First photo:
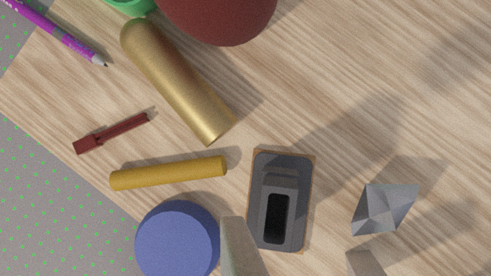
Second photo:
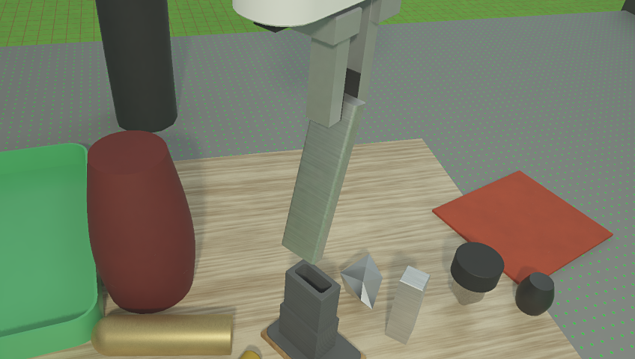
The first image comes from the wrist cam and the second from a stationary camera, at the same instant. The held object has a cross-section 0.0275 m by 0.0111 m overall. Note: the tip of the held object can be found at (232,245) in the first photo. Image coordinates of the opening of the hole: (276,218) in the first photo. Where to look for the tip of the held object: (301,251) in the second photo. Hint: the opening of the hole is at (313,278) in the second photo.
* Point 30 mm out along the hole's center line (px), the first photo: (275,234)
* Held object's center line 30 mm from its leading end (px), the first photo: (239,271)
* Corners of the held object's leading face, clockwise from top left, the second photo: (280,243), (290,237), (323,258), (313,265)
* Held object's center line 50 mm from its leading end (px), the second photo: (317,186)
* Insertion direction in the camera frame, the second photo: [-0.08, 0.78, 0.62]
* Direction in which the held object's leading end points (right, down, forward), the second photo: [-0.21, 0.85, 0.48]
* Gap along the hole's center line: 0.045 m
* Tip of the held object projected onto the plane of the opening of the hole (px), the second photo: (297,295)
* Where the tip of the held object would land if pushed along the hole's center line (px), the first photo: (241,220)

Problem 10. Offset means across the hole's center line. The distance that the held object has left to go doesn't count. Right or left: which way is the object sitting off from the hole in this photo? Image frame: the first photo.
left

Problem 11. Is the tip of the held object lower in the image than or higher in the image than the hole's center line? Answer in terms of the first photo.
Lower

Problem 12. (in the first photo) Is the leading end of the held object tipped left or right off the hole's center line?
Left

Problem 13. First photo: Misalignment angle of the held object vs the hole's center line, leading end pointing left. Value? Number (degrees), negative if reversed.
12

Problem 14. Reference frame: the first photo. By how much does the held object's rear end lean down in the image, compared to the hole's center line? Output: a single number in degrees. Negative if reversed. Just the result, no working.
1

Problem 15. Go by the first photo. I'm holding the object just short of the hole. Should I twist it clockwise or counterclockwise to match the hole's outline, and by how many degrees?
Clockwise, 7 degrees.

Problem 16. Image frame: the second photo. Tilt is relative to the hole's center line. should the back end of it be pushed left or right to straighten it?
left

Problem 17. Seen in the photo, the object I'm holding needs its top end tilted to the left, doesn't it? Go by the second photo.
Yes
